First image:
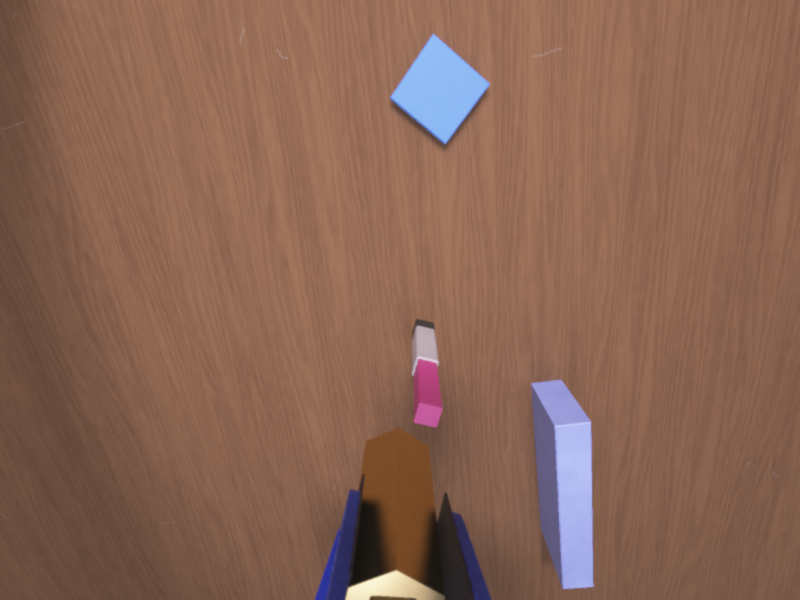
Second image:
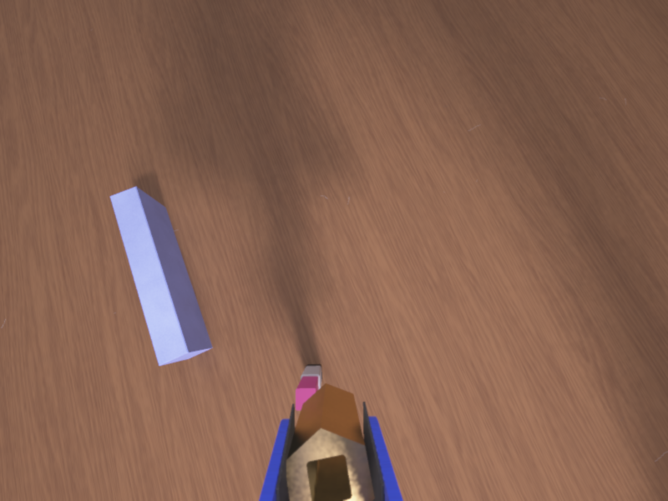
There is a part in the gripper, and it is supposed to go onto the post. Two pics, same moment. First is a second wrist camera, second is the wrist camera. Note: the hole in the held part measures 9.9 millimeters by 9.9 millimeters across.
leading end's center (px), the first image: [395, 458]
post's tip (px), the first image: [428, 415]
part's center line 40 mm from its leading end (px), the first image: [393, 583]
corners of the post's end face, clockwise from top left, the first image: [419, 402], [442, 408], [436, 427], [413, 422]
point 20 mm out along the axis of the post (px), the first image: [430, 451]
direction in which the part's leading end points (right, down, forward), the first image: [0.01, -0.25, 0.97]
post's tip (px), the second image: [305, 399]
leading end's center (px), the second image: [331, 414]
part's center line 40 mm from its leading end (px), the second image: [329, 466]
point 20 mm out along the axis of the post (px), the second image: [302, 410]
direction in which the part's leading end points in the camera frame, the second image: [0.00, 0.20, 0.98]
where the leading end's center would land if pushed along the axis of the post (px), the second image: [330, 398]
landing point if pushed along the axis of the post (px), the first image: [398, 408]
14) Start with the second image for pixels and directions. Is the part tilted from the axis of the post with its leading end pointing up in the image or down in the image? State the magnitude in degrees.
up, 3°
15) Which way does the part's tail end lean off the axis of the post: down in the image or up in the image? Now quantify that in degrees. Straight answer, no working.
down, 3°
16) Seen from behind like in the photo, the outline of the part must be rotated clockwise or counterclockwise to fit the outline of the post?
clockwise
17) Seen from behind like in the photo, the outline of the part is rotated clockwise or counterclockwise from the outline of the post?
counterclockwise
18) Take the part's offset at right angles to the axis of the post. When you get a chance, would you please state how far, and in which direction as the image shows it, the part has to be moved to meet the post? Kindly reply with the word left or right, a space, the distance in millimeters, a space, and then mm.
left 11.8 mm
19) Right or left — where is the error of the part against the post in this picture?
Right
